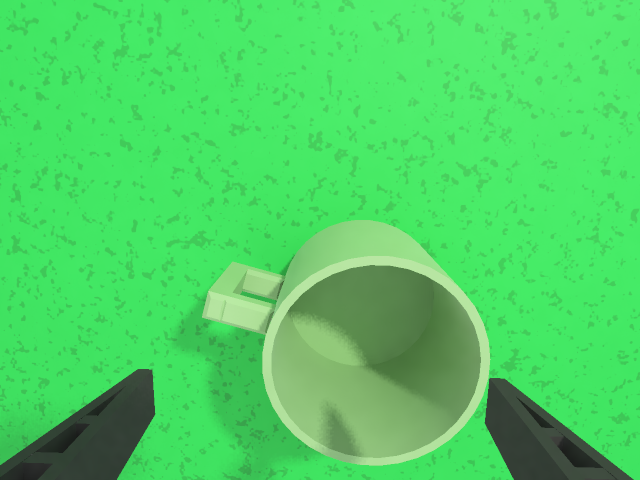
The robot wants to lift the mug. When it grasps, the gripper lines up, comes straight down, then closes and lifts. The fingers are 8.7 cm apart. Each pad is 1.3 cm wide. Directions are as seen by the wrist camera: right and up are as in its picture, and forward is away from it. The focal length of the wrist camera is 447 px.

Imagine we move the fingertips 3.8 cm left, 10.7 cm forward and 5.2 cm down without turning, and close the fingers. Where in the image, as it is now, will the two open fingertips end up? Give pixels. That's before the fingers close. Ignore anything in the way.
(158, 423) and (331, 428)

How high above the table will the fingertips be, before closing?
4.0 cm

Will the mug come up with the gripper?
No

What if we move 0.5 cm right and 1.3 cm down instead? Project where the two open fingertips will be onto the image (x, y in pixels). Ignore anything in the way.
(172, 441) and (505, 450)
